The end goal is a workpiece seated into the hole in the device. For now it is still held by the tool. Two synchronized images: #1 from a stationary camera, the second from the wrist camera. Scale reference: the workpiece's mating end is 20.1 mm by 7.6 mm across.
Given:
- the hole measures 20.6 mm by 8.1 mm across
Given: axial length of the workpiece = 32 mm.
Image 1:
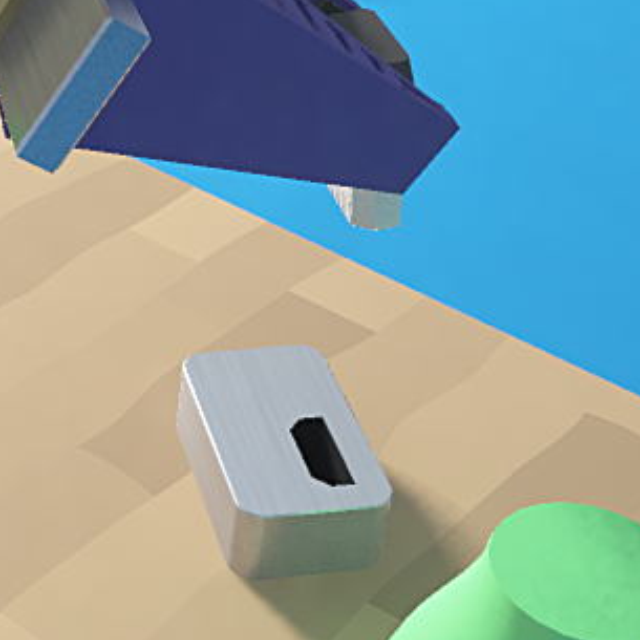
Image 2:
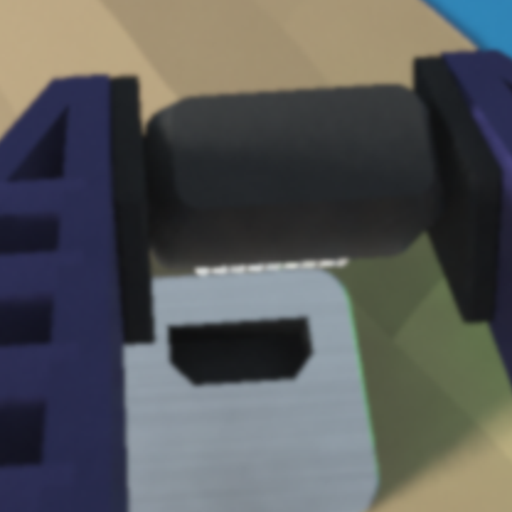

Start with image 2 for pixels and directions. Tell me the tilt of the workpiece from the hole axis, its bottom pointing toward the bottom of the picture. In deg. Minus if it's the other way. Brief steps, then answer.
Bottom at [266, 228]
30 mm back along its center line: [297, 150]
If it were straight, that would be at [289, 106]
The difference has a component of 43.1 px toward the bottom of the picture
At about 12.75 px/mm, that's 43.1 / 12.75 = 3.4 mm
Its back end leans asin(3.4 / 30) = 7° that way, so its bottom points toward the top of the picture
So: -7
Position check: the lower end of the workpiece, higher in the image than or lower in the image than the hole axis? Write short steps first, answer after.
Bottom at [266, 228], hole at [240, 351]
Gap along the axis ≈ 59.5 mm
Pushed straight in, it lands at [242, 361]
Its miss has a component of 9.8 px toward the bottom of the picture
Scale that way ≈ 7.8 px/mm
Offset = 9.8 / 7.8 = 1.3 mm
So: lower
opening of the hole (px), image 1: [319, 451]
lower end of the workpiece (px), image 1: [358, 199]
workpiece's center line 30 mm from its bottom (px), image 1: [366, 46]
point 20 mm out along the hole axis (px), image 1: [333, 373]
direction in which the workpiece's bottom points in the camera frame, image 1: [0.12, 0.78, 0.62]
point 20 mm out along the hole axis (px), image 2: [247, 315]
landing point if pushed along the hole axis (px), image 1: [313, 451]
